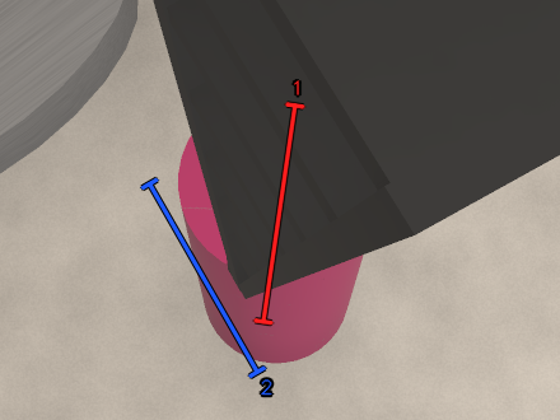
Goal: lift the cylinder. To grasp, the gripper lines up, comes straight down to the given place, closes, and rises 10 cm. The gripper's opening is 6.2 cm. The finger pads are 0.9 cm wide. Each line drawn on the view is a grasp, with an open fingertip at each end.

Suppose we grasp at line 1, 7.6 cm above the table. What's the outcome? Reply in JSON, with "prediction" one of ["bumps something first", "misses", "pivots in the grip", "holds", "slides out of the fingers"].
{"prediction": "holds"}
